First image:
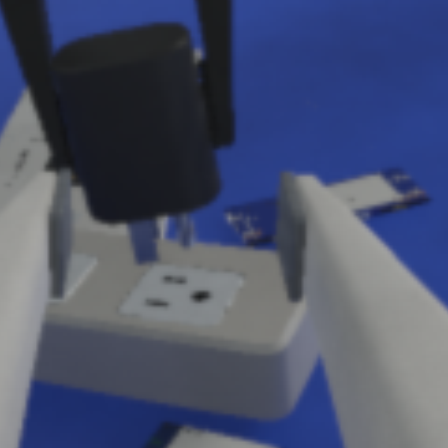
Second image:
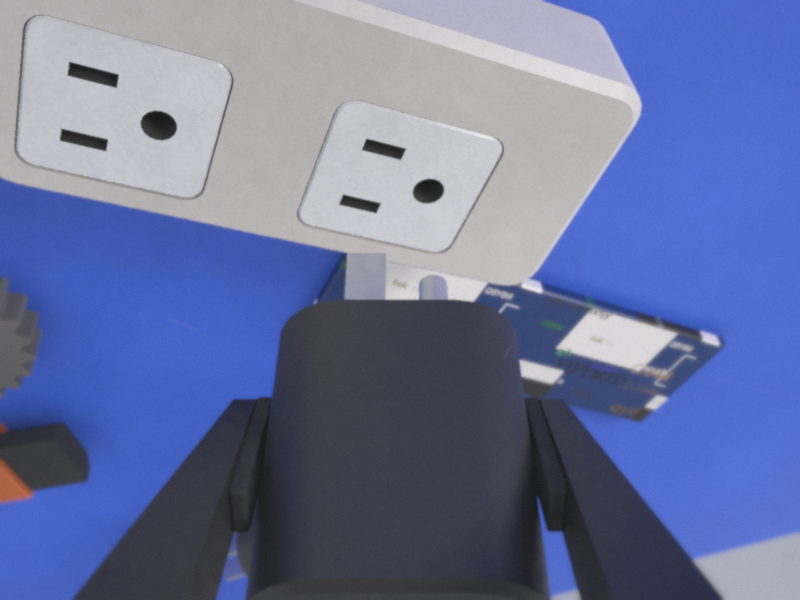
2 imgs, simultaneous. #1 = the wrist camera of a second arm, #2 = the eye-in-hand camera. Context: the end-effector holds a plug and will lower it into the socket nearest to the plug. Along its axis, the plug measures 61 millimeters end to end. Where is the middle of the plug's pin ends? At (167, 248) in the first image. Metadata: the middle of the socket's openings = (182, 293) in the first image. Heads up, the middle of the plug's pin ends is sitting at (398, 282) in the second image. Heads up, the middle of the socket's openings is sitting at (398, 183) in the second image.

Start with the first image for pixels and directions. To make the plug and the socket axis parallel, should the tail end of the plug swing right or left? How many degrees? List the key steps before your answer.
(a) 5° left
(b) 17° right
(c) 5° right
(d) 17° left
Tip at (167, 248)
50 mm back along its center line: (128, 82)
If it were straight, that would be at (146, 81)
The difference has a component of 18.0 px left
At about 3.88 px/mm, that's 18.0 / 3.88 = 4.6 mm
Its tail end leans asin(4.6 / 50) = 5° that way, so its tip points right
Answer: c
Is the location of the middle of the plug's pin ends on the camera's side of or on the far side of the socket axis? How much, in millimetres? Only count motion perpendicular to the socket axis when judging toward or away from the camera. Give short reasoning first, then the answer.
The first image: tip at (167, 248), socket at (182, 293)
The second image: tip at (398, 282), socket at (398, 183)
Let g be the gap along the axis, d the offset away from the first image's camera, and s the offset to the right in the first image
s ≈ -2.4 mm
In the first image it looks 12.9 mm out along the axis: 0.84 g + 0.54 d = 12.9
In the second image it looks 16.3 mm out along the axis: 0.63 g - 0.78 d + 0.02 s = 16.3
Solving: g = 19.0 mm, d = -5.6 mm
Answer: 5.6 mm to the camera's side
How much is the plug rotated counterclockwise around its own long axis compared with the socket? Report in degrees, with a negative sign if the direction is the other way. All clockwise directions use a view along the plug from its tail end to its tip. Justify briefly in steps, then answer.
Across its tip, its midline runs from (138, 252) to (196, 243)
Matched to the socket, that would run from (141, 247) to (194, 248)
So it's rolled about 21° counterclockwise
Answer: 21
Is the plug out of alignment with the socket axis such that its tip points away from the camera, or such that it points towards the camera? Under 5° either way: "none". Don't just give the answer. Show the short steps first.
If it were straight, the plug would be seen about 59° from end-on
It's seen about 61° from end-on
Its tail end leans 61 - 59 = 2° away from the camera, so its tip points towards the camera
Answer: none
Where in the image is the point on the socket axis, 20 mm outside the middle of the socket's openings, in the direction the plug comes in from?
(174, 234)
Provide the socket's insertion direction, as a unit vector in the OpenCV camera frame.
[0.12, 0.89, 0.43]
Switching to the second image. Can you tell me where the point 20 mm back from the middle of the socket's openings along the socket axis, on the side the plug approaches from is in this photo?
(410, 260)
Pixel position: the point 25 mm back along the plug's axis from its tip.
(398, 399)
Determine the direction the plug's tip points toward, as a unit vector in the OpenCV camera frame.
[0.00, -0.71, 0.70]
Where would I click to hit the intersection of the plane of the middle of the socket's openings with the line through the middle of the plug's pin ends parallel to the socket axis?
(388, 209)
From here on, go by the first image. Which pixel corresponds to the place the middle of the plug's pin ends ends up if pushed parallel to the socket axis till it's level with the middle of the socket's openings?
(175, 305)
